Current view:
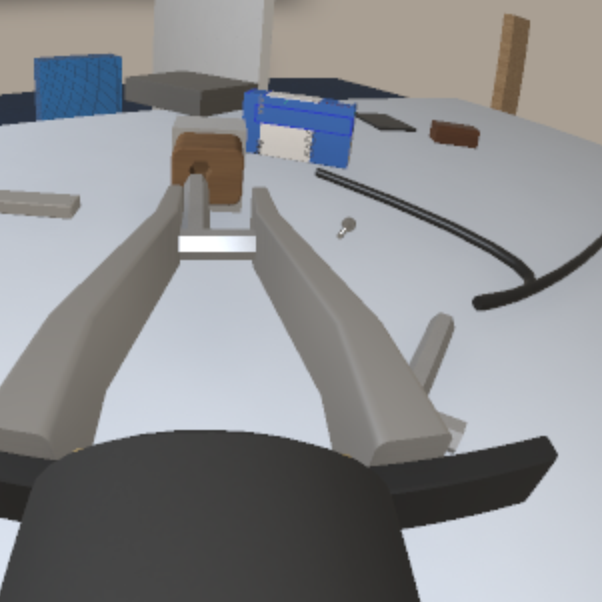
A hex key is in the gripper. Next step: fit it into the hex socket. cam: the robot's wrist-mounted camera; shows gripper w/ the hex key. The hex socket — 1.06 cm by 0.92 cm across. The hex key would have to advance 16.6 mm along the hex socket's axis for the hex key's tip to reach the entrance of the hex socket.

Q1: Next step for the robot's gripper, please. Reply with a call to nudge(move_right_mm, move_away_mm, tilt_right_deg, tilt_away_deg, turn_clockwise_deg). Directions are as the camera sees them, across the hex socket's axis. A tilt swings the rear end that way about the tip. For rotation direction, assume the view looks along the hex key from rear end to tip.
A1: nudge(1.0, 0.2, -3, 0, 2)

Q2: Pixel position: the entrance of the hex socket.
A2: (200, 170)

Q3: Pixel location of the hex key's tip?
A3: (196, 183)

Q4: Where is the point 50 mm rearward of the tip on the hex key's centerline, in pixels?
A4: (195, 239)

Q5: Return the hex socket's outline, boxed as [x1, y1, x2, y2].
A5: [189, 160, 211, 180]

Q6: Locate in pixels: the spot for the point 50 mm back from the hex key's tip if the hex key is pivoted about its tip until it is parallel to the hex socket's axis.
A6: (188, 239)

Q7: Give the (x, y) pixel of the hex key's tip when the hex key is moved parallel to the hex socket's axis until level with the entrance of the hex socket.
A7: (198, 170)
